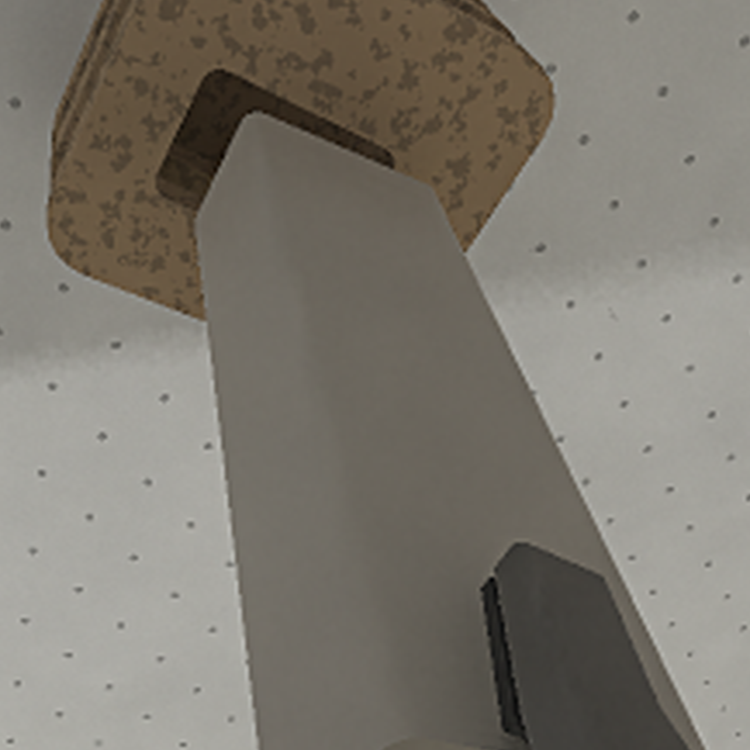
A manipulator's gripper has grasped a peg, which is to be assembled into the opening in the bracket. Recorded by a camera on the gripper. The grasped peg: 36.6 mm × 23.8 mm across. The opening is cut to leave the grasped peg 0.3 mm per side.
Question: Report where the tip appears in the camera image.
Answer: (315, 210)

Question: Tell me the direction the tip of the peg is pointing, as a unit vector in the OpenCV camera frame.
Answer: [-0.14, -0.64, 0.75]

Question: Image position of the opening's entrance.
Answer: (276, 173)

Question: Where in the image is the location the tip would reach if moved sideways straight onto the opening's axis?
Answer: (282, 194)

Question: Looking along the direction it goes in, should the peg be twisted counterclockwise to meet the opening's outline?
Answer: No.

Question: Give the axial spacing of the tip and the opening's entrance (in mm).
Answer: 8 mm

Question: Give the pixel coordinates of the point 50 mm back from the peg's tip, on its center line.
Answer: (367, 383)

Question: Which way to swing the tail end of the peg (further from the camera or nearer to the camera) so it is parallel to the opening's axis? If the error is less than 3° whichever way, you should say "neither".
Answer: neither

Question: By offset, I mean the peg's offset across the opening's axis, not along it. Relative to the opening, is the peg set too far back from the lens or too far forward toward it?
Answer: Too far back from the lens, 5 mm.

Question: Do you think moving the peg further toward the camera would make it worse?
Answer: No

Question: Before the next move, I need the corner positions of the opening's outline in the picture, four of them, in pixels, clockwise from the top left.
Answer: (210, 62), (401, 156), (333, 269), (148, 190)

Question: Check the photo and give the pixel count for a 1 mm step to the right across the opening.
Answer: 5.8

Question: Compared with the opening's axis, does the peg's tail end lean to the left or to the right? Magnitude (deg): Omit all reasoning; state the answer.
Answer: left, 1°

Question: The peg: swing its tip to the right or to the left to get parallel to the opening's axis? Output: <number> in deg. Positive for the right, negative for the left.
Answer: -1

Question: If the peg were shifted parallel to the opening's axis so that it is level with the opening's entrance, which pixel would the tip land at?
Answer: (308, 189)

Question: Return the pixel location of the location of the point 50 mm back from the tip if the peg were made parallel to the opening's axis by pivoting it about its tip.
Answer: (373, 375)
